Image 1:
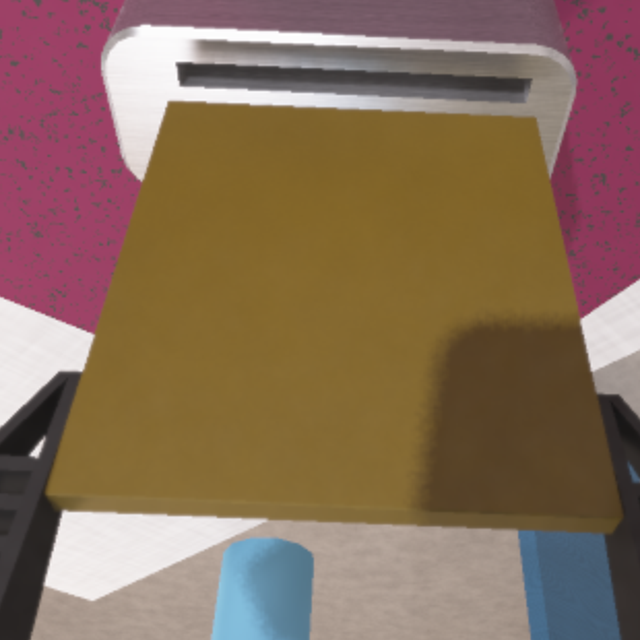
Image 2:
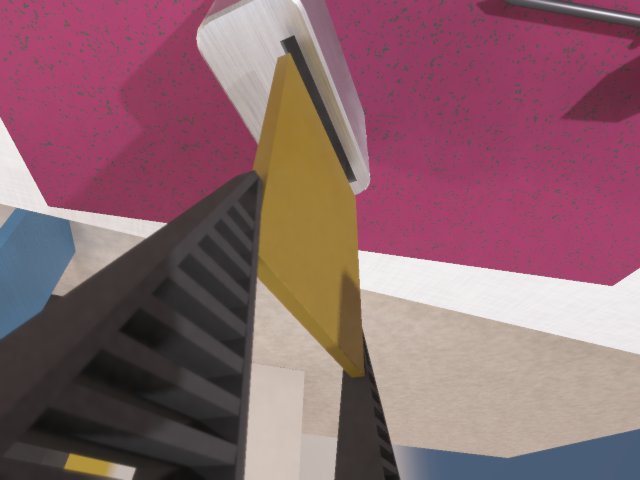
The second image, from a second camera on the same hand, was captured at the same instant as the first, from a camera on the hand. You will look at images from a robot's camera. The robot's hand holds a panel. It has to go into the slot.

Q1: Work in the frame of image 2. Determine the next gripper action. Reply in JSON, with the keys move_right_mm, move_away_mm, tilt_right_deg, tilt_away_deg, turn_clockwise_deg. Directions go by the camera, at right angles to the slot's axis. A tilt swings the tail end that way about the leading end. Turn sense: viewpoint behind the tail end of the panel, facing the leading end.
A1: {"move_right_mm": 0.3, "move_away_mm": -0.1, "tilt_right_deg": 0, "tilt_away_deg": 0, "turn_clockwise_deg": 0}
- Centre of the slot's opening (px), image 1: [353, 82]
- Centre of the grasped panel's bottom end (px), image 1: [352, 118]
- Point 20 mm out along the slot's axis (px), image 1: [350, 154]
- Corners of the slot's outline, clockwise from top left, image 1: [175, 61], [532, 78], [526, 103], [179, 87]
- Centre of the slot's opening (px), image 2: [324, 122]
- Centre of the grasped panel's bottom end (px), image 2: [323, 138]
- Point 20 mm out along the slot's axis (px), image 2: [323, 156]
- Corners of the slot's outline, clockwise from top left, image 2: [279, 41], [294, 34], [357, 180], [345, 184]
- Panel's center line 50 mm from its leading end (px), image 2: [318, 254]
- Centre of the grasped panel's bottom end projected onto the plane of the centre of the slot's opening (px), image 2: [323, 122]
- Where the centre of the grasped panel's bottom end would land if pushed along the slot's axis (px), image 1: [353, 84]
